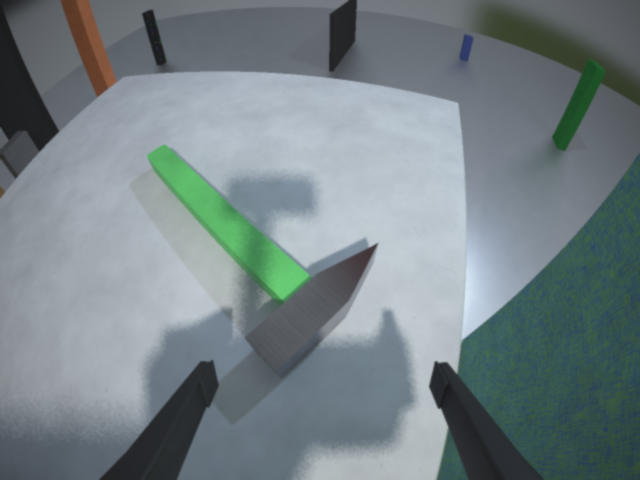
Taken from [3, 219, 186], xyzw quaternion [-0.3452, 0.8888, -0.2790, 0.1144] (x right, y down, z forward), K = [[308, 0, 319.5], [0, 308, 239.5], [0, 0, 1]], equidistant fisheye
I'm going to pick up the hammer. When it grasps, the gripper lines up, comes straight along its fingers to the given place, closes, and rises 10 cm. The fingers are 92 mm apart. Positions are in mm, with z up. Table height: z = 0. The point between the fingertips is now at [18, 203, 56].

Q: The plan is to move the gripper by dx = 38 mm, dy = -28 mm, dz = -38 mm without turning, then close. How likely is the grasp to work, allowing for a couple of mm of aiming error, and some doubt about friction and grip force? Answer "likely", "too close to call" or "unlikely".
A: too close to call
